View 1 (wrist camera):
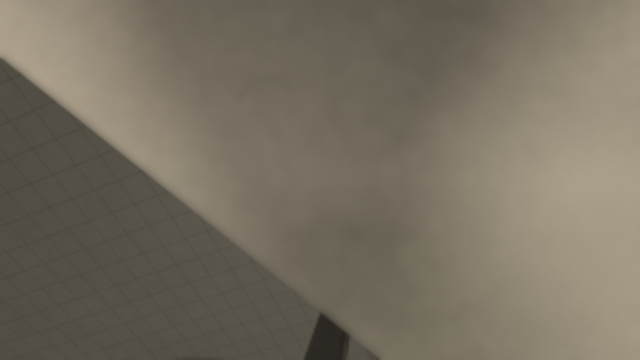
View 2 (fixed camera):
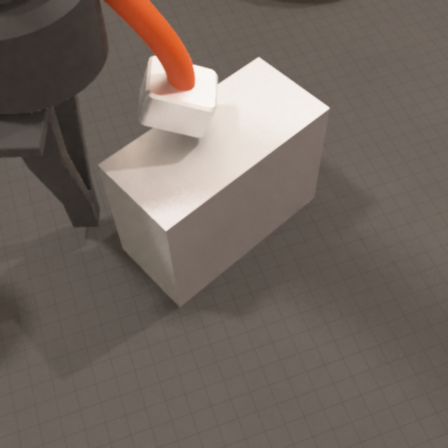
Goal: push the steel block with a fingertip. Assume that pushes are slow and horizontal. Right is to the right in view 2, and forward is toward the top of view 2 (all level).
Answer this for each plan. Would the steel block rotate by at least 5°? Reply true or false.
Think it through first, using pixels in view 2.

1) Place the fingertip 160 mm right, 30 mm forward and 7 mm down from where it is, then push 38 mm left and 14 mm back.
Center of mass: (218, 183)
Path: (335, 182) to (279, 201)
Looking along the push, its line passes 2 mm left of the center of mass.
That leaves almost no lever to turn it.
Answer: false
